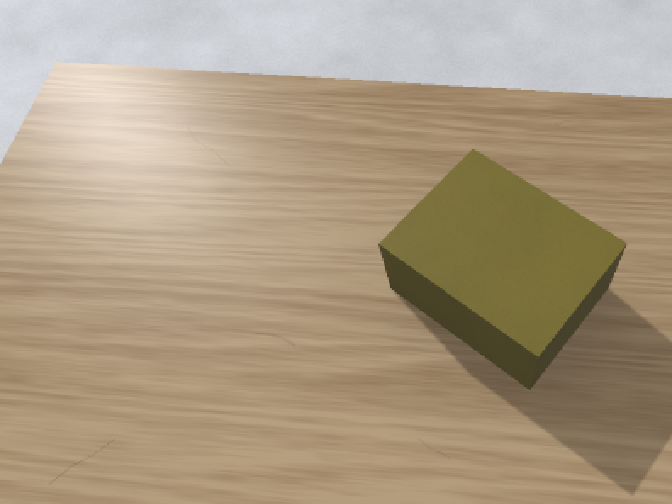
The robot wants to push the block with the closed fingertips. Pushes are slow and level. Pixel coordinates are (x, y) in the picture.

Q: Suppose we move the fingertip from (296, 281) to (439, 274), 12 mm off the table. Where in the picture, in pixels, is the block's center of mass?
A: (500, 267)

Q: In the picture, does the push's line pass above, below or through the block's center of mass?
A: Through it

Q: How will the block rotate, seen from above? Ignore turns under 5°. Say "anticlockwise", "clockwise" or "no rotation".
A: no rotation
